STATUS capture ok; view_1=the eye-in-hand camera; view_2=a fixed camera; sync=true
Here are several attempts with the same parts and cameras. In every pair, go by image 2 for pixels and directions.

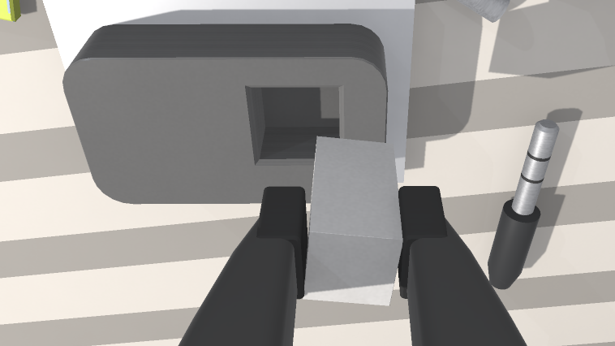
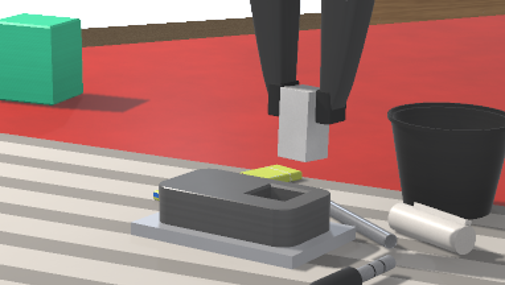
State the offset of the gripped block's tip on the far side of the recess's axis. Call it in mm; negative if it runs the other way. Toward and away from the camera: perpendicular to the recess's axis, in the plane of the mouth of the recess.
-6.2

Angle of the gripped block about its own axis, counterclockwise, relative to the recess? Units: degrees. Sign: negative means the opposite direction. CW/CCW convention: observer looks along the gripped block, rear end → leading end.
-7

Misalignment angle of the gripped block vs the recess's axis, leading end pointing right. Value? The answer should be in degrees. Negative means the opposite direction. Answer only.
-2
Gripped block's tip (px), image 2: (302, 157)

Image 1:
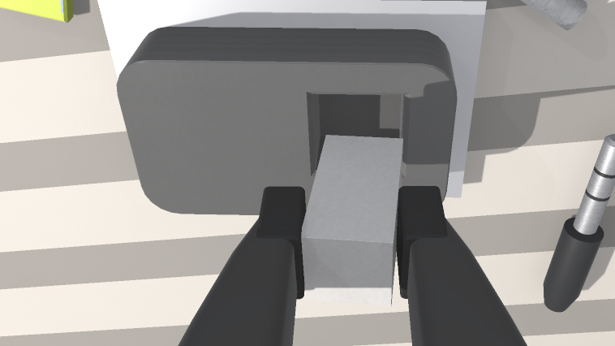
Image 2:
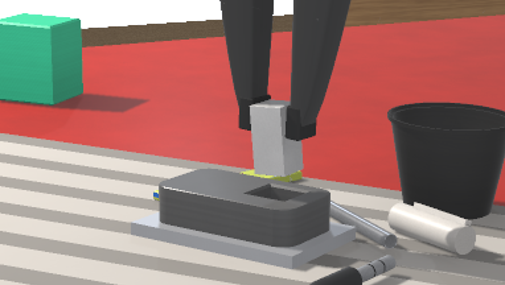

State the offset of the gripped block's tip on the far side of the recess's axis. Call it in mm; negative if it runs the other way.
-1.8

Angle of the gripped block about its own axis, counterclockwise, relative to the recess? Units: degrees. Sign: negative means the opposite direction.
+1

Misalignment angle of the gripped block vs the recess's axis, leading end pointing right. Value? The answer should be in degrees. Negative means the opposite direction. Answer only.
+5
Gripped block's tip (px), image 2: (279, 171)

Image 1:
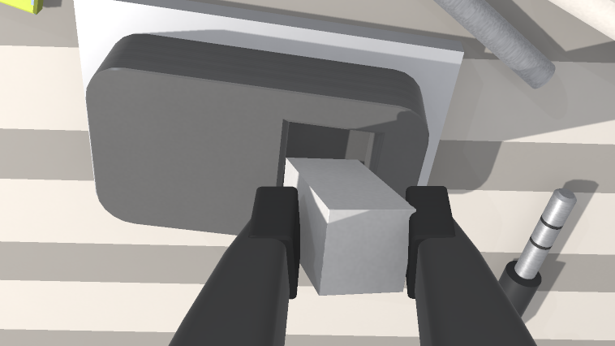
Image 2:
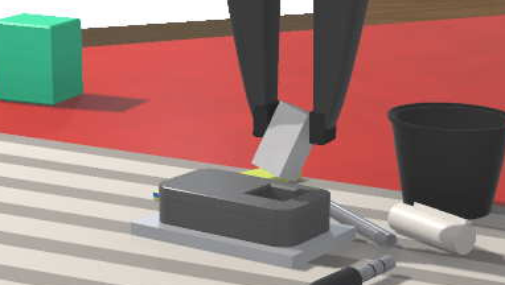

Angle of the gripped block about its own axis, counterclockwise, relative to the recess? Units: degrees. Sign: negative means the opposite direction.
-1

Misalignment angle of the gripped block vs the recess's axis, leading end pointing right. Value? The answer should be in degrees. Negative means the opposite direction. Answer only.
-24
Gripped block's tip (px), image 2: (273, 172)

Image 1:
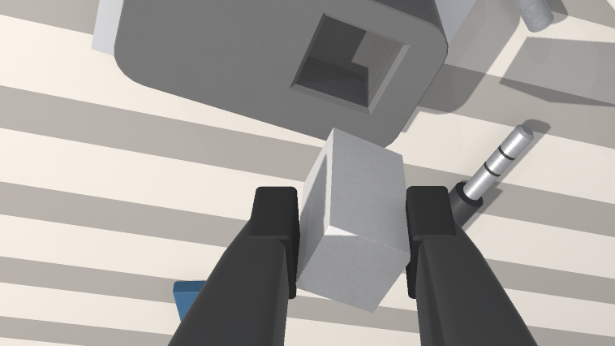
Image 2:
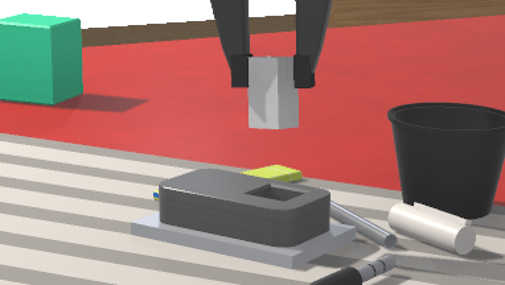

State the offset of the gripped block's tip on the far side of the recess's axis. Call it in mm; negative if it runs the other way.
-4.5

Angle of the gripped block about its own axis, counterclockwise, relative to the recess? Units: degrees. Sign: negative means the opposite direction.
-1

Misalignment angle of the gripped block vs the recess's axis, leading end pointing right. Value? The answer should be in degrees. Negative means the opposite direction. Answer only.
+2
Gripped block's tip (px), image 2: (274, 127)

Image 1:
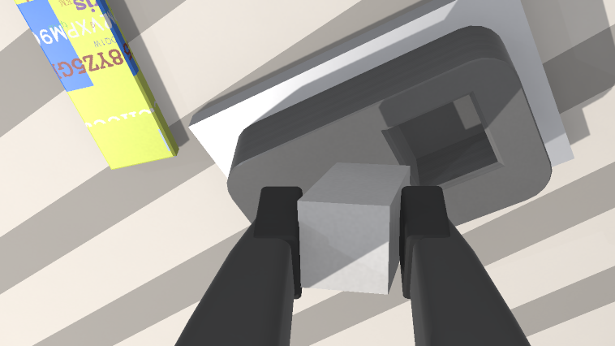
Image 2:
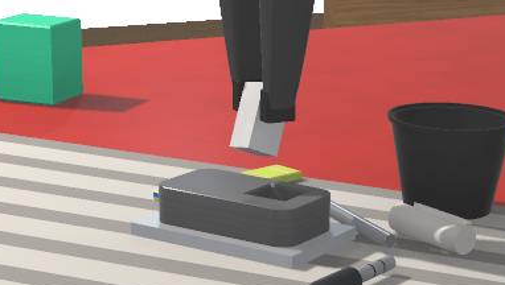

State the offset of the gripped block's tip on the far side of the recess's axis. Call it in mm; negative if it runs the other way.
+13.0

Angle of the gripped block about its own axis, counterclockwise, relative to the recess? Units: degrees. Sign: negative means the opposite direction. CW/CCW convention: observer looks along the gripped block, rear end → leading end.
-25

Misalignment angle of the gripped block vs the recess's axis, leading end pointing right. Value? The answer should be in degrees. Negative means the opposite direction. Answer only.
-13
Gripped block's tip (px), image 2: (252, 151)

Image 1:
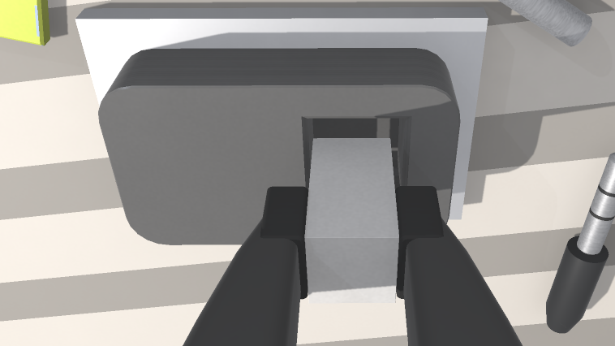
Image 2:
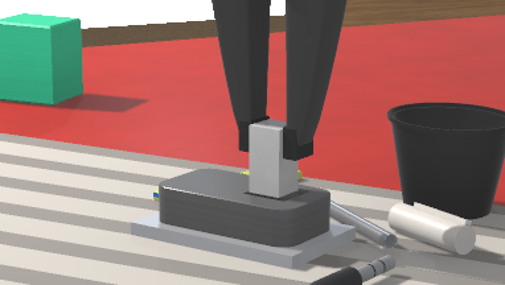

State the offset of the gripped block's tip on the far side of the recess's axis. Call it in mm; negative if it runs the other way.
-0.8

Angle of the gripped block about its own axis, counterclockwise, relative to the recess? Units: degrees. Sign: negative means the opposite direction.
0

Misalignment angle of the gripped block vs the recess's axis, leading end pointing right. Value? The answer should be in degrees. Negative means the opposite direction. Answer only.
0
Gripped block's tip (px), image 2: (273, 191)
